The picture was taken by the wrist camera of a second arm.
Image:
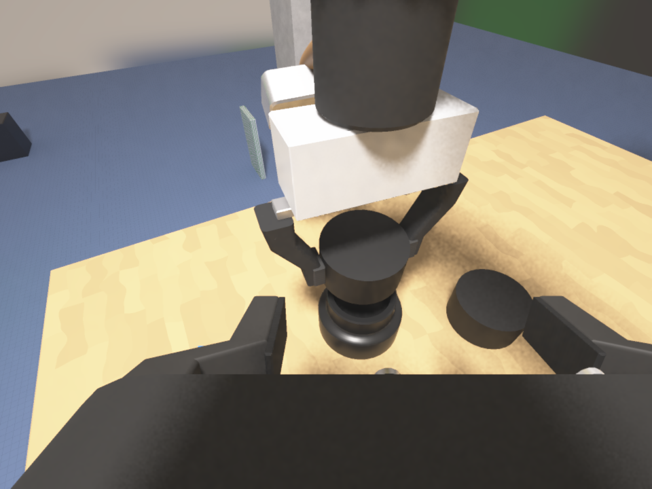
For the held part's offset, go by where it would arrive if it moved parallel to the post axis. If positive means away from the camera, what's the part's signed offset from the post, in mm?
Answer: +5.1 mm
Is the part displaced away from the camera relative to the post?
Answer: Yes
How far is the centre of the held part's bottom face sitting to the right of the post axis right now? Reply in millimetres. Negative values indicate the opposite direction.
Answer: -3.2
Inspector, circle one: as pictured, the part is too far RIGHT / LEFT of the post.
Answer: Left
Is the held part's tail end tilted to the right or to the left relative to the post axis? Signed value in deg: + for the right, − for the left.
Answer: 2
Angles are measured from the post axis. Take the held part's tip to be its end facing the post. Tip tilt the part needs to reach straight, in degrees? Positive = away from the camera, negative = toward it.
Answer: -5°
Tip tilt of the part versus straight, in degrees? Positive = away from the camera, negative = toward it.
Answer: +5°
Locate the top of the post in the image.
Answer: (361, 292)
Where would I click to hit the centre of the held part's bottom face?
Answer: (360, 268)
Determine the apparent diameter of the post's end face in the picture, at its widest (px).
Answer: 68 px
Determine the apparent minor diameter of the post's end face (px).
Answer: 56 px
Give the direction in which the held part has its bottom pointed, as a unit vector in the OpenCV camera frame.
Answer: [0.00, 0.62, 0.79]
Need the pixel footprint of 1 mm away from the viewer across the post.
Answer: 1.1
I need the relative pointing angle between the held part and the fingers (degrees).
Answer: 8 degrees
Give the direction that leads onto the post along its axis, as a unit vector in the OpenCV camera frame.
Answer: [0.01, 0.69, 0.72]
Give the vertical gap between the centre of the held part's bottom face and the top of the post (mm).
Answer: 22.2 mm
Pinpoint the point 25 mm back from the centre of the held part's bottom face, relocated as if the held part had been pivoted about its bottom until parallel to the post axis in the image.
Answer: (362, 244)
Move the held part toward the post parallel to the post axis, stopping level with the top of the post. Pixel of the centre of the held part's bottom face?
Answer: (358, 286)
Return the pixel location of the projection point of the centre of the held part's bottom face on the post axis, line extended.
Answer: (363, 274)
